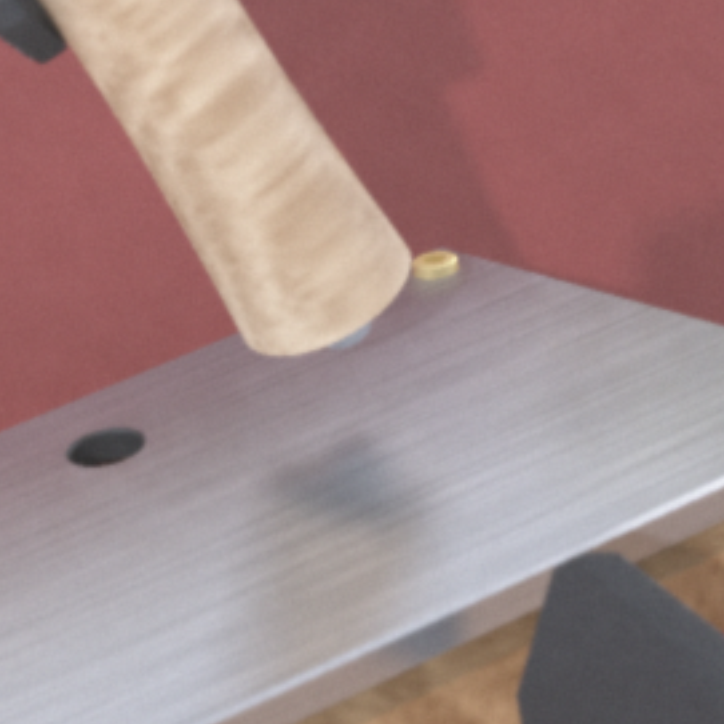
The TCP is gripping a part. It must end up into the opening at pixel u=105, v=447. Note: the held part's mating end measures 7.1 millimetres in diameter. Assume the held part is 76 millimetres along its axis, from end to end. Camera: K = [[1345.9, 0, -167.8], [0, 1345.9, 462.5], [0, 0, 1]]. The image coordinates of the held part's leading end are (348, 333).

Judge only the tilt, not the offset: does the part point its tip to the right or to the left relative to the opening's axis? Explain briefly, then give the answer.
Tip at (348, 333)
30 mm back along its center line: (205, 105)
If it were straight, that would be at (307, 45)
The difference has a component of 114.2 px to the left
At about 11.32 px/mm, that's 114.2 / 11.32 = 10.1 mm
Its back end leans asin(10.1 / 30) = 20° that way, so its tip points to the right
So: right
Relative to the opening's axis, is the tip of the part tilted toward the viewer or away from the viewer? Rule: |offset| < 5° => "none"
away
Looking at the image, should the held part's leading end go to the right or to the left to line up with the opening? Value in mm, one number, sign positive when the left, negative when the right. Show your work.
Tip at (348, 333), opening at (105, 447)
Gap along the axis ≈ 7.0 mm
Pushed straight in, it lands at (357, 393)
Its miss has a component of 257.0 px to the right
Scale that way ≈ 9.68 px/mm
Offset = 257.0 / 9.68 = 26.5 mm
So: 26.5
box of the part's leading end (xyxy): [326, 317, 370, 348]
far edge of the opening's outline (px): (105, 430)
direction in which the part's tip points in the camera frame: [0.61, 0.67, 0.42]
